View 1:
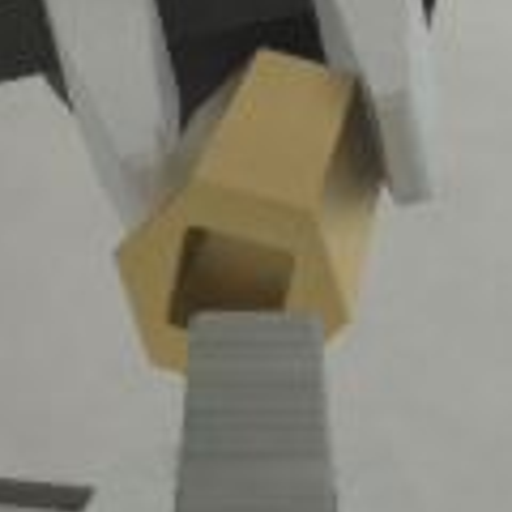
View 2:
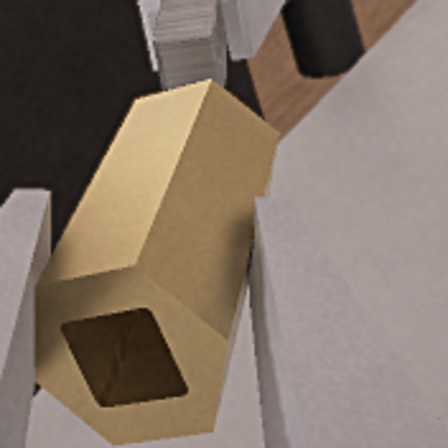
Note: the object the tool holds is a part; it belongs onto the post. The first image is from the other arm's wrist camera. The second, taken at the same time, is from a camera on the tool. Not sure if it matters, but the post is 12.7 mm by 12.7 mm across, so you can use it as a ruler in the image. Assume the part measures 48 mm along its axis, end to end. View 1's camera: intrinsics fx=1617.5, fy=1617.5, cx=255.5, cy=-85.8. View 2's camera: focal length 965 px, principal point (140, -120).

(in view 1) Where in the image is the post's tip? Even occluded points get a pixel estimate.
(255, 364)
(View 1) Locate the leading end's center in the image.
(229, 289)
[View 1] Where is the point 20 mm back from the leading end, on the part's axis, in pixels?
(258, 218)
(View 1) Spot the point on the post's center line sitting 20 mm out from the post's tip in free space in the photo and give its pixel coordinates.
(255, 274)
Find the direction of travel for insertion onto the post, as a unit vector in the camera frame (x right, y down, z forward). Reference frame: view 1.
[0.00, 0.23, -0.97]
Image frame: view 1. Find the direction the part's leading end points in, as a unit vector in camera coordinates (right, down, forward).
[-0.16, 0.22, -0.96]
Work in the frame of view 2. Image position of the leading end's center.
(202, 151)
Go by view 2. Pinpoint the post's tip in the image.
(188, 64)
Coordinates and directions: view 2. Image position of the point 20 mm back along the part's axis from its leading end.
(175, 222)
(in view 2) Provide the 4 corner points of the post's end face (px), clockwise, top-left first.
(156, 43), (210, 35), (220, 85), (167, 92)
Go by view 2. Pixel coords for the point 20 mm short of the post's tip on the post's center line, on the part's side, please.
(181, 113)
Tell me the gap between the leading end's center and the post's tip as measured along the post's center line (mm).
25.6 mm
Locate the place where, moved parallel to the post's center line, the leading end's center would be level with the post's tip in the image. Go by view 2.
(207, 83)
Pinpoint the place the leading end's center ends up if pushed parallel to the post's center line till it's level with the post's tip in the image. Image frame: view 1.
(225, 406)
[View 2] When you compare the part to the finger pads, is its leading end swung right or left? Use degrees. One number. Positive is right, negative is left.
14
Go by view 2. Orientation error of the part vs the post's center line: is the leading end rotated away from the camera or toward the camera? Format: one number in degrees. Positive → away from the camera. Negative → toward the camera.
-3
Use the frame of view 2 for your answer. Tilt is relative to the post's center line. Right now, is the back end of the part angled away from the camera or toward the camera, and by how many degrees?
Away from the camera, 3 degrees
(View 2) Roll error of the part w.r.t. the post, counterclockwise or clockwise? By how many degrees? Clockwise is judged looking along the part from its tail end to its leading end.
Counterclockwise, 12°
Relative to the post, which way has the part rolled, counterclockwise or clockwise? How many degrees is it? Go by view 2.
Counterclockwise, 12°
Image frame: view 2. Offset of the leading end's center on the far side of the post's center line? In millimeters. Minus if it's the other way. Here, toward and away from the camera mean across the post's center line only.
3.6
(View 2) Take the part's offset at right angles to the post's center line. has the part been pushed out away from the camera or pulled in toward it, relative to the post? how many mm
pushed out away from the camera, 3.6 mm
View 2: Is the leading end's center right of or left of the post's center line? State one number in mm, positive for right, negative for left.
4.1
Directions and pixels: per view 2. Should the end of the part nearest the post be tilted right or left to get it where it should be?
left
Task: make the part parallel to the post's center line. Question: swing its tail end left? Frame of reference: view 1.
Yes
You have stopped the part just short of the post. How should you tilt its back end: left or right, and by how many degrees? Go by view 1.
Left, 9°
